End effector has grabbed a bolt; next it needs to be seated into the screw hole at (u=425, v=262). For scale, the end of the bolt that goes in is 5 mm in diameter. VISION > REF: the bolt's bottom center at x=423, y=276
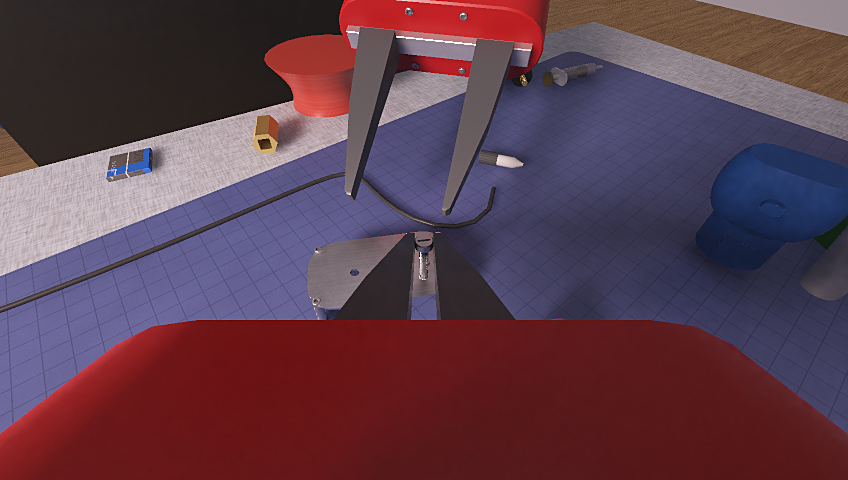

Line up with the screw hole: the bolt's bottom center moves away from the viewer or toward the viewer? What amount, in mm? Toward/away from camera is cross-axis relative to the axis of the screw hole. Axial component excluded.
11.4 mm away

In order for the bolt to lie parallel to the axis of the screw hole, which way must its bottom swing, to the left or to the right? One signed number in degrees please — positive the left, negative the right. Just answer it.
0
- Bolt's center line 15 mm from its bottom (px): x=423, y=259
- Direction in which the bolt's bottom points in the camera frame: [-0.01, 0.69, 0.73]
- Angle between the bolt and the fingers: 63°
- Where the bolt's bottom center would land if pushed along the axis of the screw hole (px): x=423, y=278
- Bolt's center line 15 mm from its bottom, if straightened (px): x=423, y=259
